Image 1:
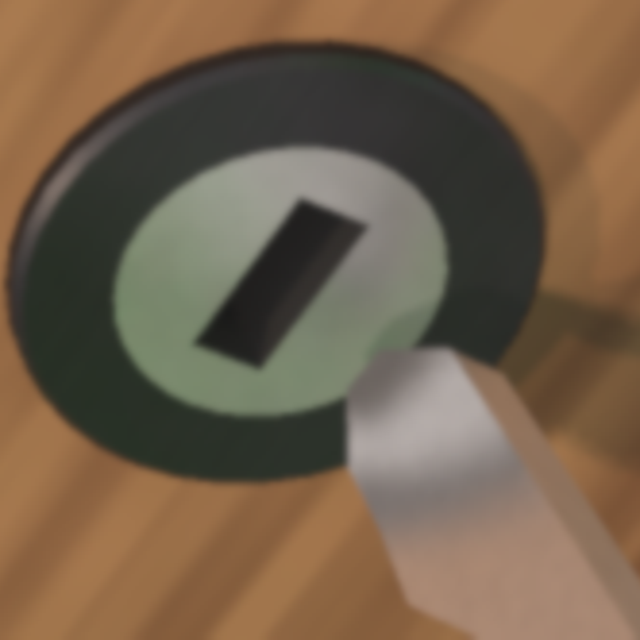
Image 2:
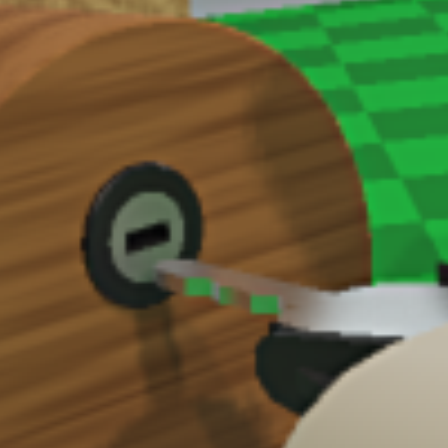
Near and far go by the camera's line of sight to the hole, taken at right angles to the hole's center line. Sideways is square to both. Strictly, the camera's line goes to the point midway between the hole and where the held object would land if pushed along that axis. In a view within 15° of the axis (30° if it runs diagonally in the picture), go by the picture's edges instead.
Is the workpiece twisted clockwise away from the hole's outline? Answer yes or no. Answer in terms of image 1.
Yes
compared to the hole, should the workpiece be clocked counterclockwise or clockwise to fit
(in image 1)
counterclockwise
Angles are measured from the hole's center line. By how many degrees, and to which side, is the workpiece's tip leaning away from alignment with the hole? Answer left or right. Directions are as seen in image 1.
2 degrees, left
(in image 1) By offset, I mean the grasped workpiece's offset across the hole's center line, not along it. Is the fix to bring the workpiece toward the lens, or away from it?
Toward the lens, 3.9 mm.
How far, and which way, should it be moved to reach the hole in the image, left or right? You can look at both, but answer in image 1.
2.1 mm left
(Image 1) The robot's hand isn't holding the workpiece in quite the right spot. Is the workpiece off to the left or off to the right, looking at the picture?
It's off to the right.
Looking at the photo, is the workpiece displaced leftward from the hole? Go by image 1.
No
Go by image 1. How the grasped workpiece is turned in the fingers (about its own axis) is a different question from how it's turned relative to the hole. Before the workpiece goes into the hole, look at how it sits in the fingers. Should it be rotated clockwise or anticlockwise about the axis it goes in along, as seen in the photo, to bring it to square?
It should be rotated anticlockwise.
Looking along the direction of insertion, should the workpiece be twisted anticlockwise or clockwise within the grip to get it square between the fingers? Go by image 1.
anticlockwise
